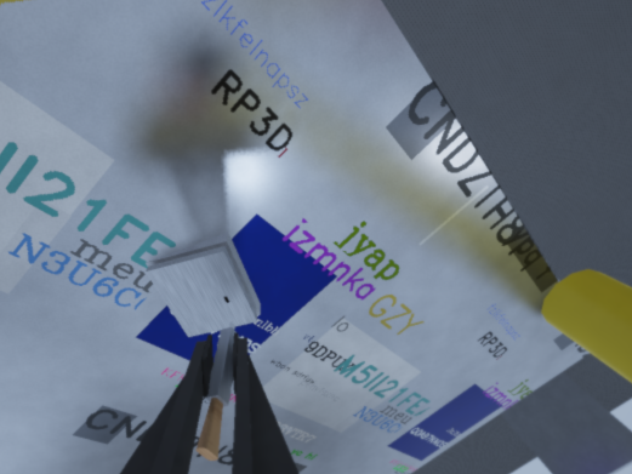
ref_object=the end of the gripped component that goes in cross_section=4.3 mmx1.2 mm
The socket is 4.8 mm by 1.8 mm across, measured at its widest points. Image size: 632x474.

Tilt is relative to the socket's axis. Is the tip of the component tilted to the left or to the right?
The tip is tilted to the right.
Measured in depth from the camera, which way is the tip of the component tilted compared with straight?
Toward the camera
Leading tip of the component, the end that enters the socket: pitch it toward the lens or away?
Away
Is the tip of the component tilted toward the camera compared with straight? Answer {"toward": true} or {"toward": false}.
{"toward": true}
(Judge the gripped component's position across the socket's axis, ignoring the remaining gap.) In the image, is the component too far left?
No
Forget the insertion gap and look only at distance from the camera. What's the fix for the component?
Move it toward the camera.
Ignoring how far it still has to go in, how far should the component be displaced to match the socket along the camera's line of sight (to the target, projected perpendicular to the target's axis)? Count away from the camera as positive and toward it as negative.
-2.7 mm
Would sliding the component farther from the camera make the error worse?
Yes
